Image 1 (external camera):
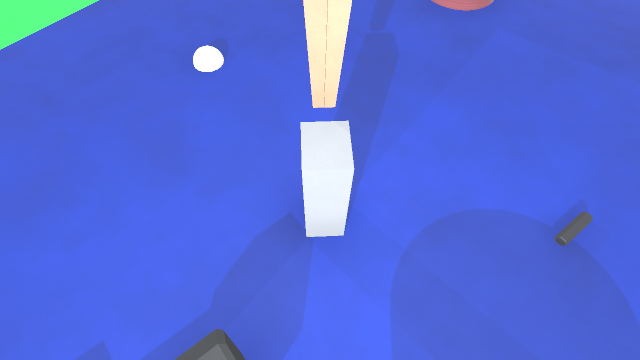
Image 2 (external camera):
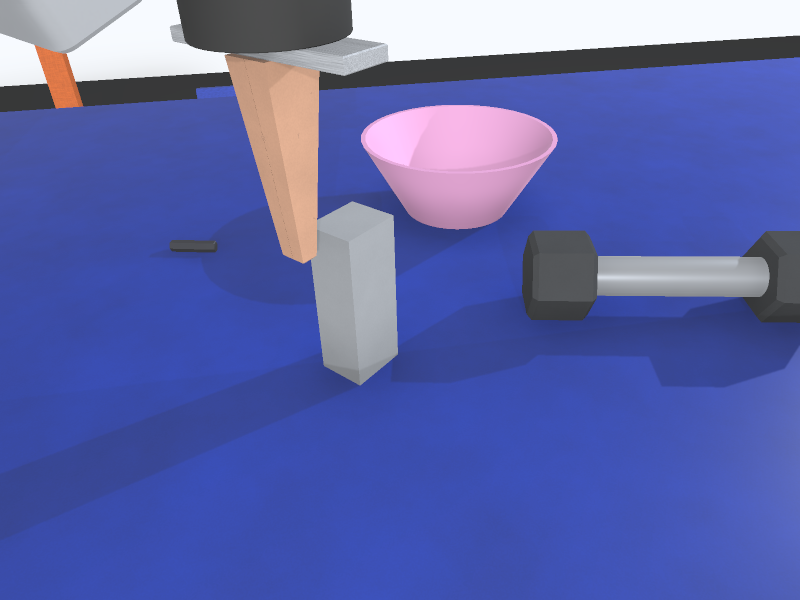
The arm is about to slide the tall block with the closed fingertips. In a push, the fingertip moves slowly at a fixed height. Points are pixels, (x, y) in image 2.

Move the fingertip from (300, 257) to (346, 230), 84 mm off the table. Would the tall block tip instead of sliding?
Yes.
